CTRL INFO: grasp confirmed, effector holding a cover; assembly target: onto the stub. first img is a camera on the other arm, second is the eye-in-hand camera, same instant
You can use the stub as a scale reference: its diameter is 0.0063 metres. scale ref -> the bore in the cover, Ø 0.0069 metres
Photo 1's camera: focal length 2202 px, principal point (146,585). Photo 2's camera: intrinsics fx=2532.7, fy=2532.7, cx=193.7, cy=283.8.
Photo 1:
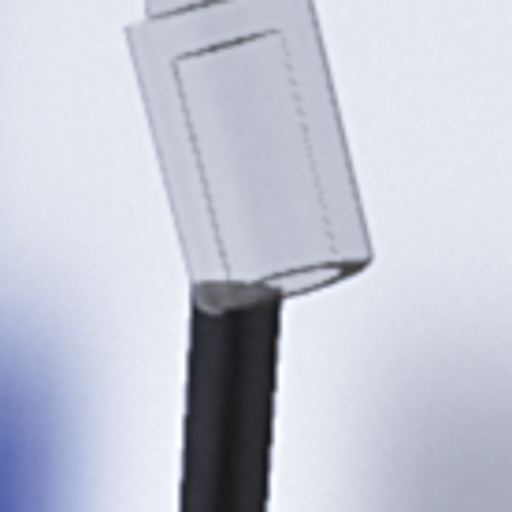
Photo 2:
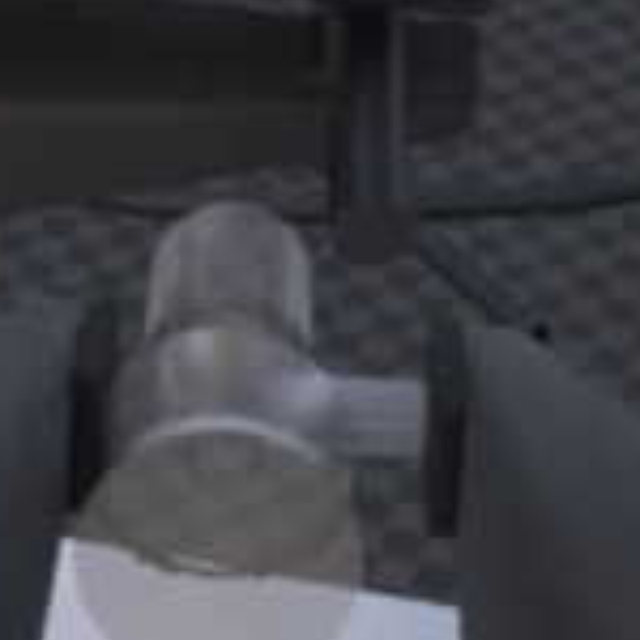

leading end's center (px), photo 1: (285,284)
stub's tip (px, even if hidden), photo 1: (237,287)
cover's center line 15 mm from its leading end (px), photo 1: (226,45)
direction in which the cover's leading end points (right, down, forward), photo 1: [0.26, 0.93, 0.27]
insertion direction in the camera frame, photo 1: [-0.05, 0.96, 0.27]
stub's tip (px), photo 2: (372,234)
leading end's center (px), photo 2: (230,275)
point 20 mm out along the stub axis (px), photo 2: (380,419)
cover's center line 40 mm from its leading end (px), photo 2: (219,524)
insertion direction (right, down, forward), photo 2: [0.03, -0.64, 0.77]
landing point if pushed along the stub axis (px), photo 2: (231,259)
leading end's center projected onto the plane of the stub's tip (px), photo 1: (283,313)

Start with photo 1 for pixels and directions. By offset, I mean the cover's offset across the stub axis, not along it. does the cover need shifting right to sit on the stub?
no

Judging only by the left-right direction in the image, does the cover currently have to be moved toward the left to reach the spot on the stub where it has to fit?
Yes

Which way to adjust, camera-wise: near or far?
Far.

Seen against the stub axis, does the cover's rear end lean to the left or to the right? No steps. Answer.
left

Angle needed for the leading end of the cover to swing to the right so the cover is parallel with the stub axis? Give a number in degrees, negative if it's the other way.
-18

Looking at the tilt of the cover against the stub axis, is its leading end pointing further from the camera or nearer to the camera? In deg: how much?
further, 1 deg
